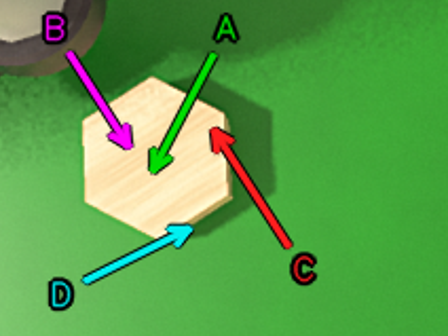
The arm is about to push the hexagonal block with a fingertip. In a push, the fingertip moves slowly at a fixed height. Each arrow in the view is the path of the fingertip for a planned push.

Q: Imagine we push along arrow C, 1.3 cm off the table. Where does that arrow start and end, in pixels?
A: From (287, 245) to (214, 131)

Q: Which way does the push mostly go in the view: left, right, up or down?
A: up

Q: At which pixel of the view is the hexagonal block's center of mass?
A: (158, 160)

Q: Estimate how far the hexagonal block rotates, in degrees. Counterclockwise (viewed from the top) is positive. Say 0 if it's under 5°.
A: 28
